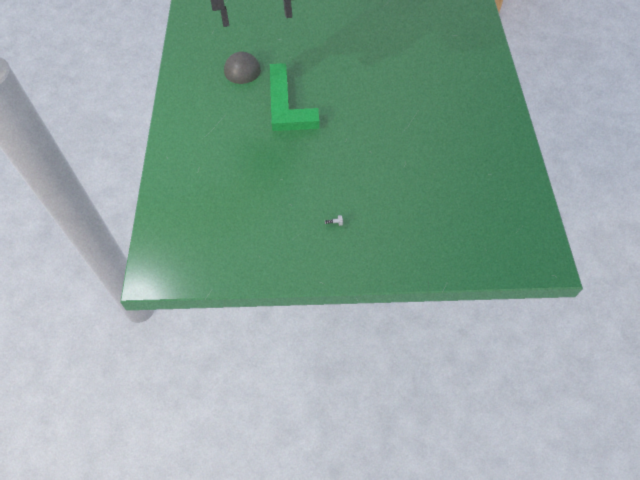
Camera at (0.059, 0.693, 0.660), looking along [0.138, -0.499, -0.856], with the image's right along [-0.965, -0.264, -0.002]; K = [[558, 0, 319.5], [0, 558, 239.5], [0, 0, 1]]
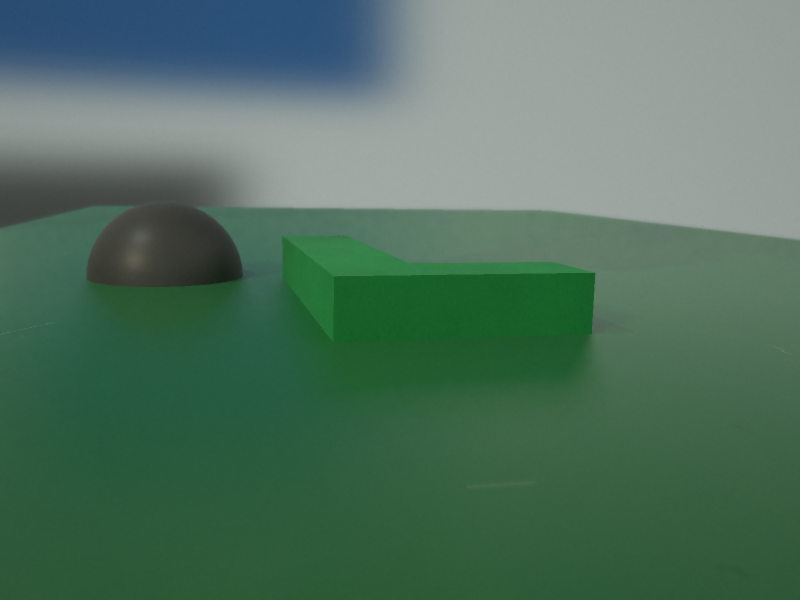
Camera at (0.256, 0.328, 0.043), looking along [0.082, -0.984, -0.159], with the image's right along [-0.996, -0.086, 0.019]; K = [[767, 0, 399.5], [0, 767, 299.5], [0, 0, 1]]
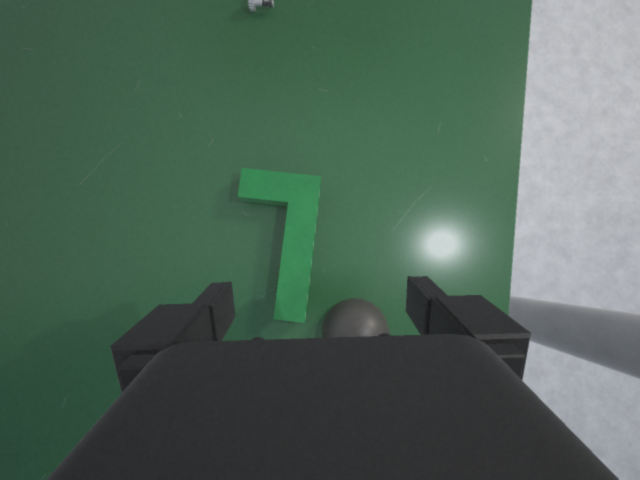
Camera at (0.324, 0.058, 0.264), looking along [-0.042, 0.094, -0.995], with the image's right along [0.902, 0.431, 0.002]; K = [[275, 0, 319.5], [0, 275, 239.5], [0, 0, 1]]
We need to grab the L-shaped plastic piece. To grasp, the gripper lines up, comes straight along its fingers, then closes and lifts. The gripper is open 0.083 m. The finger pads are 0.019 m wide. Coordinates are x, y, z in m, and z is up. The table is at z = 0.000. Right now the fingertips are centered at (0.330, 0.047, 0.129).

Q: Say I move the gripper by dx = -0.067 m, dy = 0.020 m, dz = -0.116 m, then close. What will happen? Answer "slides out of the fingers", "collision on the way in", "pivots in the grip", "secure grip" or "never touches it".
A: collision on the way in

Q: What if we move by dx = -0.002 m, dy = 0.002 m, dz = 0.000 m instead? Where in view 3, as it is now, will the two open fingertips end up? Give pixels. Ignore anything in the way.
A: (231, 293) and (403, 288)

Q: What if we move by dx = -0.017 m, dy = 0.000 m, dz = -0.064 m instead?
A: (239, 278) and (355, 274)

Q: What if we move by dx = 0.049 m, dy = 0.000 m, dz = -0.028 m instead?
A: (324, 330) and (468, 326)

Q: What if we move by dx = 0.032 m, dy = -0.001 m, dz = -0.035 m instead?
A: (298, 316) and (436, 312)
